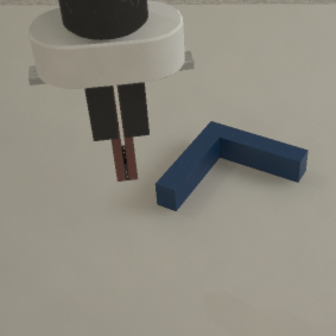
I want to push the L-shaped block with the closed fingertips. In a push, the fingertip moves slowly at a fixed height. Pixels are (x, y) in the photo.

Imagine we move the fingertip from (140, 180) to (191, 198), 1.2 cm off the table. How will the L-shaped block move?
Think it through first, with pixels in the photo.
In the photo, it goes mostly right.
The center of mass is at (225, 159).
The push's line passes below the center of mass.
Pushing right, below the center of mass, turns it counterclockwise.
Answer: It slides, and turns counterclockwise by about 25° (seen from above).
